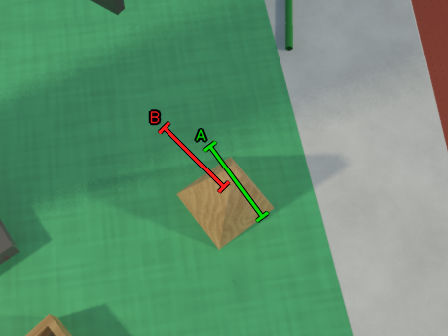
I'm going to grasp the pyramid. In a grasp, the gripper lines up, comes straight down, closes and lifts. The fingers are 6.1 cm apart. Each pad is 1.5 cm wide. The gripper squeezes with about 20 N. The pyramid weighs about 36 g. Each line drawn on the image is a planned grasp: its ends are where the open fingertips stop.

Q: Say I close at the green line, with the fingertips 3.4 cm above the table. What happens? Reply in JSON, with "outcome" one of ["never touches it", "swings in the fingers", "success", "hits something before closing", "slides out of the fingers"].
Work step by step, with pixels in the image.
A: Open fingertips: (210, 146) and (262, 216)
Way in: clear.
The fingers overlap it by 2.2 cm from their tips.
Width at the pads: 2.5 cm
Once gripped, the pads press on it about 20° from head-on.
Weight: about 36 g
Center of mass: (226, 193), 0.6 cm horizontally from the middle of where it's gripped
The pads can hold that.
Answer: {"outcome": "success"}
